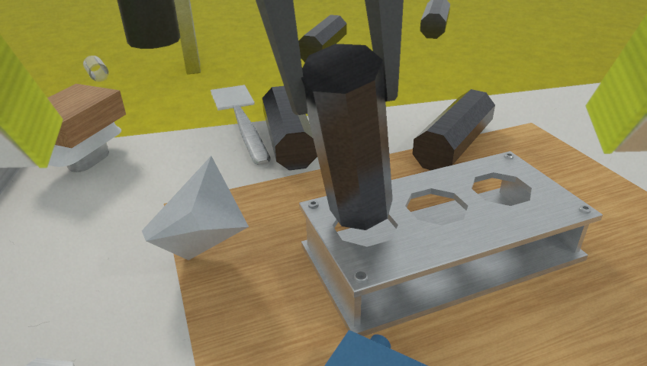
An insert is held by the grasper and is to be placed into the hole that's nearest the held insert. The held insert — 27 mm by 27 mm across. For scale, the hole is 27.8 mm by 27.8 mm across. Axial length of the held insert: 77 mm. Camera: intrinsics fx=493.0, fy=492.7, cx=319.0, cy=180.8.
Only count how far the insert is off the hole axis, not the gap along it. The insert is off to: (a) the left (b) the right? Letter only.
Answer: a

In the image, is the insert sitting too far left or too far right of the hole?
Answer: Left

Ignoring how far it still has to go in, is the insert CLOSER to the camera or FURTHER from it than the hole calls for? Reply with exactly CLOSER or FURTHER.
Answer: FURTHER

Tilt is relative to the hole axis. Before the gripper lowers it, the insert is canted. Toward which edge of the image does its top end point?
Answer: Left

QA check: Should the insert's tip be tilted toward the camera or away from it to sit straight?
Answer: The tip should be tilted 16° toward the camera.
